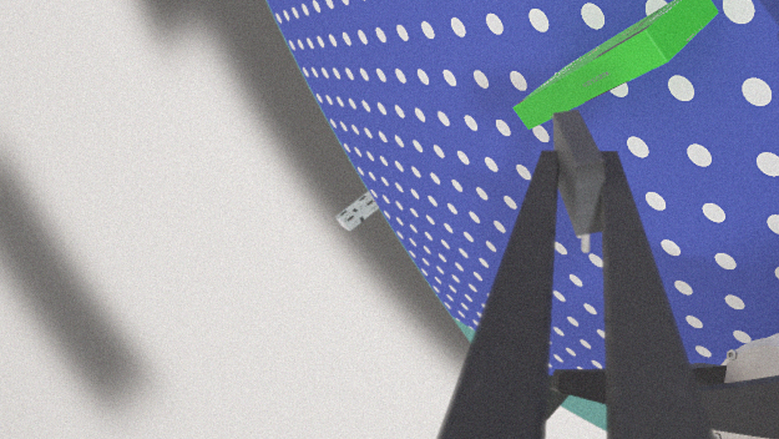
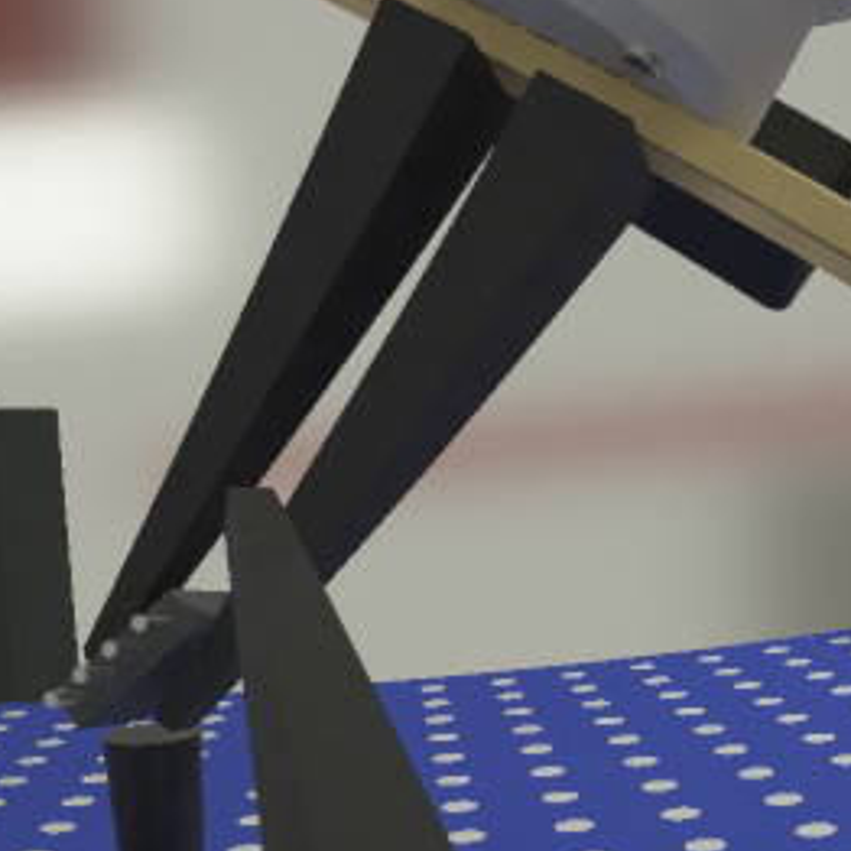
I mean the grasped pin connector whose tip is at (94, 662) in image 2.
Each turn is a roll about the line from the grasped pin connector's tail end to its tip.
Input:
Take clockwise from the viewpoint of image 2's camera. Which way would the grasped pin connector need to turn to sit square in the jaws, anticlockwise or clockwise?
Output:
Anticlockwise

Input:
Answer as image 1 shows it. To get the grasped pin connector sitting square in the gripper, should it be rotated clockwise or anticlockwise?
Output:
Clockwise
